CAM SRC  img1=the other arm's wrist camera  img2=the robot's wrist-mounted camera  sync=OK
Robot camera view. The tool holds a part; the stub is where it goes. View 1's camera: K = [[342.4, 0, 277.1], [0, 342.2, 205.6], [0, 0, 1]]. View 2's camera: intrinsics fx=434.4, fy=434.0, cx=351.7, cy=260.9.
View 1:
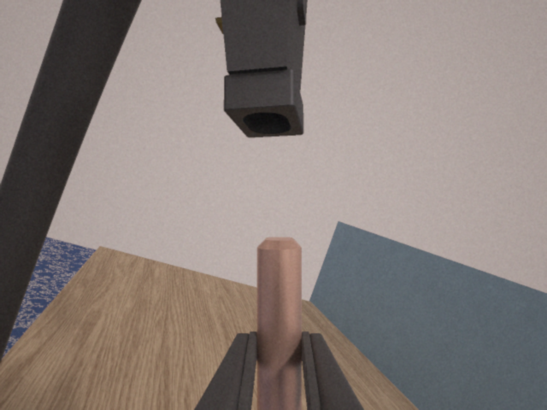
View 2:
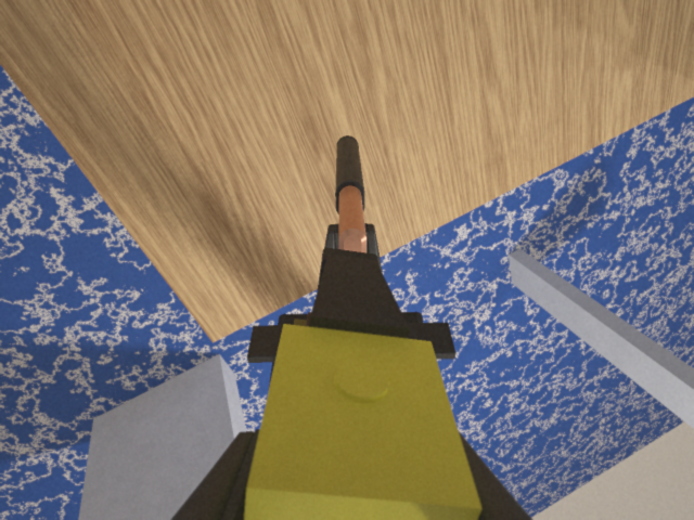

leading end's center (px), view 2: (345, 283)
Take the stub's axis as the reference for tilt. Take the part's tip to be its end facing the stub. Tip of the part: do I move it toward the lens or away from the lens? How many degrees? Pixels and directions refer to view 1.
Away from the lens, 4°
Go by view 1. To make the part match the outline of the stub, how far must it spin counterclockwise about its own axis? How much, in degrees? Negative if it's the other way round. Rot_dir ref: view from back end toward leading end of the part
9
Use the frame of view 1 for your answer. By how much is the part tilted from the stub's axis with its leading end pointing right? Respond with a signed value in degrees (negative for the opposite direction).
0
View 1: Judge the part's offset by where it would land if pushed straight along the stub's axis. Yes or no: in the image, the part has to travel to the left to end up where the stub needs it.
No
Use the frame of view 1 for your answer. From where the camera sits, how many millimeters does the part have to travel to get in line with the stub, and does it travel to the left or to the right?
3 mm, to the right
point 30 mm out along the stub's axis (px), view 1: (279, 123)
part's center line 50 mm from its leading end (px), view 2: (346, 388)
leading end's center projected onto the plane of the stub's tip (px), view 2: (344, 241)
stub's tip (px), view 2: (352, 250)
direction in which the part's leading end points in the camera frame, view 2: [-0.02, -0.43, 0.90]
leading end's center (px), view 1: (267, 124)
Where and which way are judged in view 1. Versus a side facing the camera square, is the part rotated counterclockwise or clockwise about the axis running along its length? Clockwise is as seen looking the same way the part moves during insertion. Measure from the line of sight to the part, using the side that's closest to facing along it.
clockwise
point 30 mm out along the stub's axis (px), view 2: (354, 291)
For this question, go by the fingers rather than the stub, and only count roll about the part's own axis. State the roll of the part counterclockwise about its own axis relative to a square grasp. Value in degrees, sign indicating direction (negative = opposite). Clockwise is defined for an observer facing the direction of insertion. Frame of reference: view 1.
-9
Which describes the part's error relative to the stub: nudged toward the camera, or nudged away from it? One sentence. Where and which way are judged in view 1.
It's nudged away from the camera.
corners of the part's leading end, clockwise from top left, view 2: (323, 246), (378, 254), (365, 317), (314, 310)
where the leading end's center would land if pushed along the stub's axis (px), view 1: (267, 237)
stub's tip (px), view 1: (279, 238)
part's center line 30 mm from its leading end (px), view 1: (267, 19)
